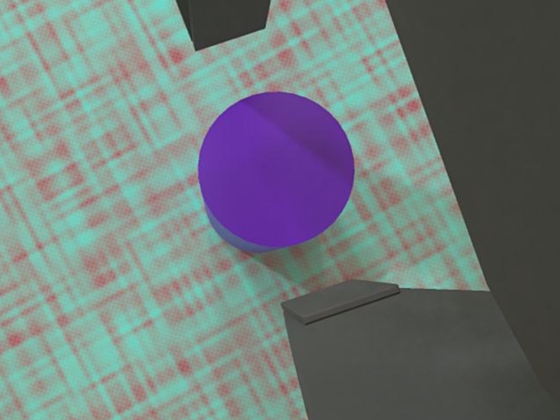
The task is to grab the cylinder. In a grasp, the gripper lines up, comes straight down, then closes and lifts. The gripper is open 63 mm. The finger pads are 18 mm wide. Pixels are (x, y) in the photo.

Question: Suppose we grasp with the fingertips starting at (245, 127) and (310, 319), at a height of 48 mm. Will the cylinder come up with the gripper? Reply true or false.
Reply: false
